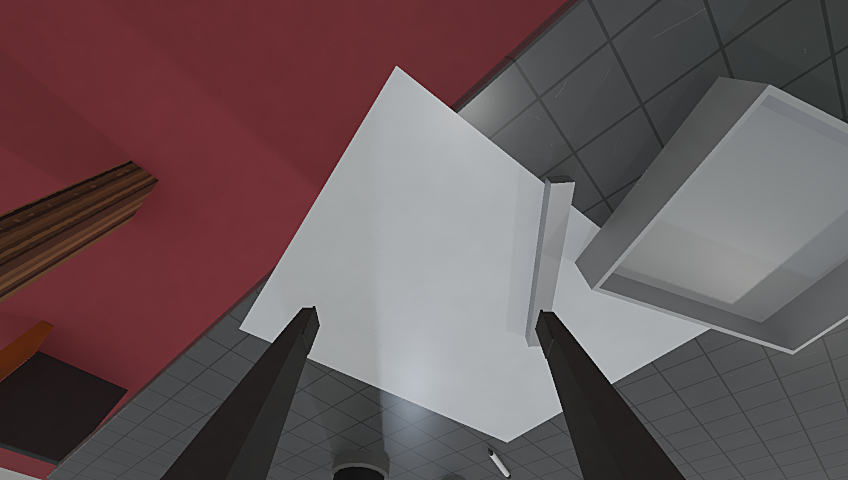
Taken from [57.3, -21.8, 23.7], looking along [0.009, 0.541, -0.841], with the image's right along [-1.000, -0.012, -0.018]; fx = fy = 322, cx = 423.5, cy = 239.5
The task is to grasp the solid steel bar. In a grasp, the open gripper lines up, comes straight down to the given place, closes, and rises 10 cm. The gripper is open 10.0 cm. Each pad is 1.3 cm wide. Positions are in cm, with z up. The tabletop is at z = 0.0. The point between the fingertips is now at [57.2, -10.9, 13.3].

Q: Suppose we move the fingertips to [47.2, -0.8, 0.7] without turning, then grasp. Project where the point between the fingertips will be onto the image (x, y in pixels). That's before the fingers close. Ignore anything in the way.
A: [532, 296]

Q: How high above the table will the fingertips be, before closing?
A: 0.7 cm

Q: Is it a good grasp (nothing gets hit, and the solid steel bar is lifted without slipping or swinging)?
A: Yes.
